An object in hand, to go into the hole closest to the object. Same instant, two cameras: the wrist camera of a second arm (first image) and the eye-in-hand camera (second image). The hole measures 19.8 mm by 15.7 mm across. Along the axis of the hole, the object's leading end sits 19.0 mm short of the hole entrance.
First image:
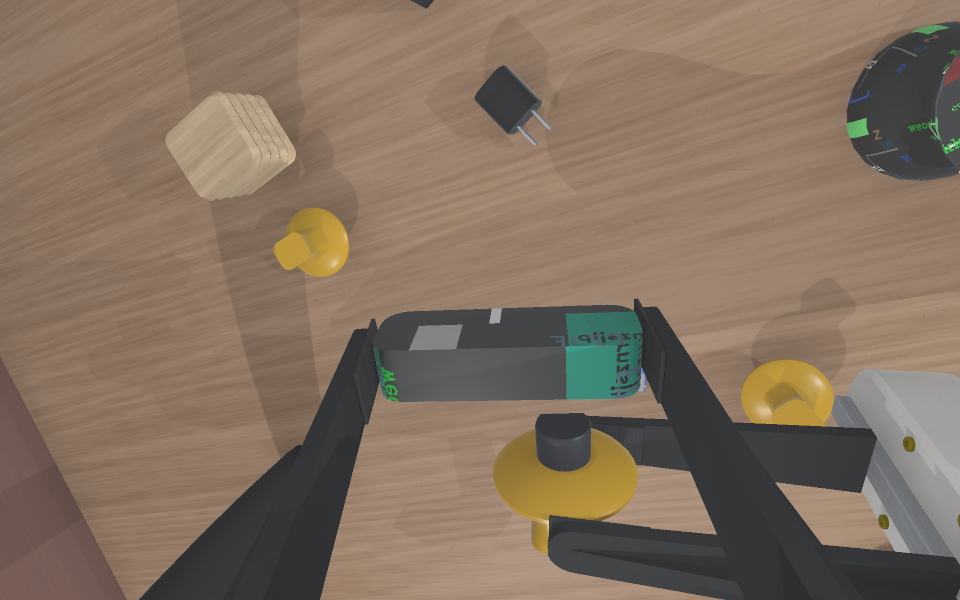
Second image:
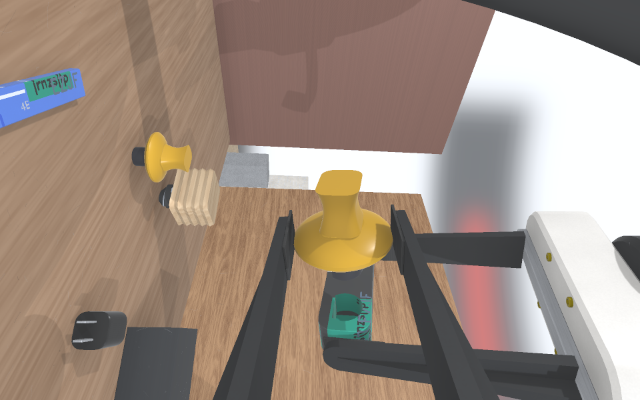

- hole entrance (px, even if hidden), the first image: (586, 374)
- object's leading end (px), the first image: (562, 422)
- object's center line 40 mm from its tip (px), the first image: (565, 509)
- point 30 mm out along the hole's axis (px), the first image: (586, 446)
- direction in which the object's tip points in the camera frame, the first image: [-0.08, -0.91, -0.41]
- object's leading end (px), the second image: (344, 269)
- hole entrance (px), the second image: (344, 306)
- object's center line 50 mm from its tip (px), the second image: (339, 185)
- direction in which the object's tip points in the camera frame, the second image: [0.08, 0.87, 0.49]
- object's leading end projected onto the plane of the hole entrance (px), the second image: (346, 295)
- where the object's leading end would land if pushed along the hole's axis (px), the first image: (561, 375)
